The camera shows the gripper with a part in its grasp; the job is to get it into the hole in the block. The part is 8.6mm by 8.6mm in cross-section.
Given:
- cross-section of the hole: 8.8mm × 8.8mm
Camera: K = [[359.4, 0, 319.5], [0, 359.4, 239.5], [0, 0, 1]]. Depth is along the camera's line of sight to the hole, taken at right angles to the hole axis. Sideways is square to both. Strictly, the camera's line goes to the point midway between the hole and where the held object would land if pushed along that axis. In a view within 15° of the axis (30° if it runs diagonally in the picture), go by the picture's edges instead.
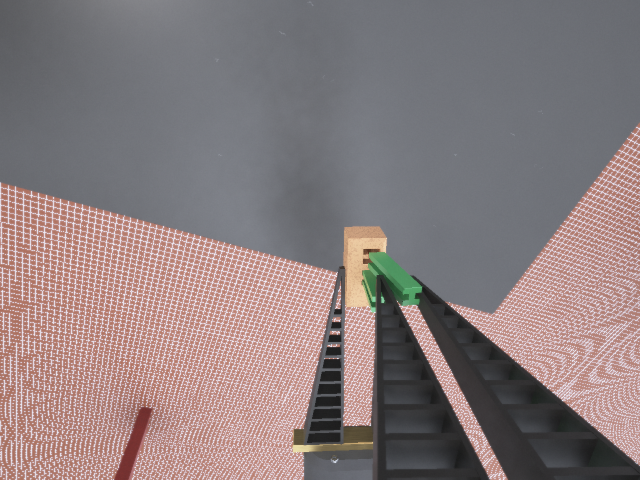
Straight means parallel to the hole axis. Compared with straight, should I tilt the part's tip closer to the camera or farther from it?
Farther from the camera.
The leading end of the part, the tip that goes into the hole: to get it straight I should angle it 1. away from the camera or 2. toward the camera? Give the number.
1
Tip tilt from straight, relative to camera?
5° toward the camera.
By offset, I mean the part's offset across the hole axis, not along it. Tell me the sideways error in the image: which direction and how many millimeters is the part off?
Right, 1.6 mm
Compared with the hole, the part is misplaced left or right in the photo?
Right
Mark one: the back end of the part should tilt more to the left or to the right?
left
